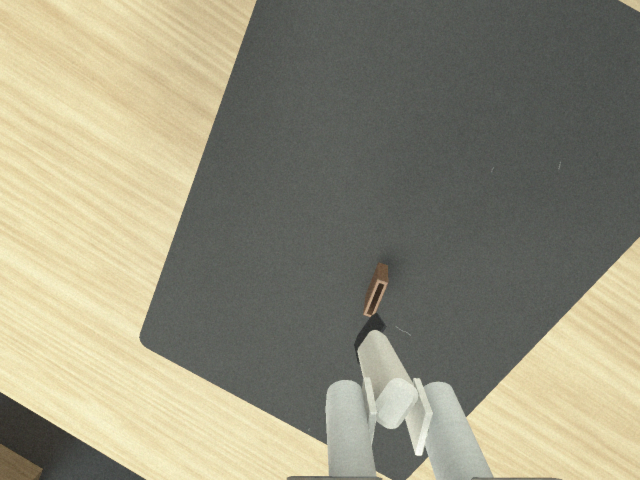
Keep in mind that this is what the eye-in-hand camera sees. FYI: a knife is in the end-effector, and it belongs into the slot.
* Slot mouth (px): (375, 299)
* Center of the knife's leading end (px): (364, 325)
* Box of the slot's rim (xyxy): [366, 282, 384, 315]
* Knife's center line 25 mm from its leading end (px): (369, 336)
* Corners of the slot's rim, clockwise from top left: (379, 282), (384, 284), (371, 315), (366, 313)
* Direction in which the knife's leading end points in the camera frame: [0.04, -0.01, 1.00]
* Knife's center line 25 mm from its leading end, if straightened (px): (362, 351)
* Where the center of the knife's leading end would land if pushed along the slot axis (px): (367, 301)

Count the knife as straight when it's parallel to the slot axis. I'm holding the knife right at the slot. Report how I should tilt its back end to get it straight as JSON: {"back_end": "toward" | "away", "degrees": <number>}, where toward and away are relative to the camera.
{"back_end": "away", "degrees": 19.9}

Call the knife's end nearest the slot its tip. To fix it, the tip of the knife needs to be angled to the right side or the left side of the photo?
It needs to be angled to the right side.

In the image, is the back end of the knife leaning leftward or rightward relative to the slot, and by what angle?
Rightward, 6.7°

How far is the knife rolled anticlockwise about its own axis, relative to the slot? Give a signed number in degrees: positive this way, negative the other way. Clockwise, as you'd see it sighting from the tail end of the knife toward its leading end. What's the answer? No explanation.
-15.8

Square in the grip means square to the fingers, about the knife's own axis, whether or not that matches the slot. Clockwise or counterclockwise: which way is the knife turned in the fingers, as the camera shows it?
clockwise

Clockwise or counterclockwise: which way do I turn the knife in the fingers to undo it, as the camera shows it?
counterclockwise

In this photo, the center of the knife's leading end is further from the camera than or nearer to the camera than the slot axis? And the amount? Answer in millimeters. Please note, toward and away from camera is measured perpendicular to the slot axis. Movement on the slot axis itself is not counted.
2.2 mm further
